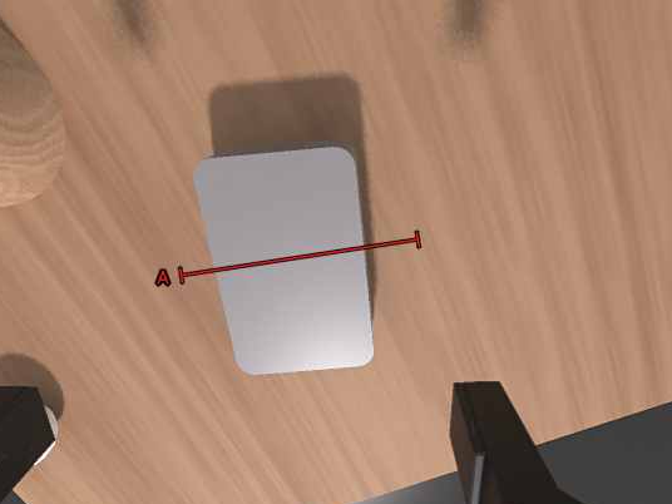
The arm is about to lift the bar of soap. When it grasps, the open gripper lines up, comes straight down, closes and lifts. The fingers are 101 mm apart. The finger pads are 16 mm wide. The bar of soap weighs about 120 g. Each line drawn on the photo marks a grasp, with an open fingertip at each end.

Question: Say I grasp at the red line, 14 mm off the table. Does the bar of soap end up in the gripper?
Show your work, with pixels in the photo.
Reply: Open fingertips: (181, 275) and (417, 239)
Way in: clear.
The fingers overlap it by 13 mm from their tips.
Width at the pads: 59 mm
Once gripped, the pads press on it head-on.
Weight: about 120 g
Center of mass: (295, 261), 2 mm horizontally from the middle of where it's gripped
The pads can hold that.
Answer: Yes
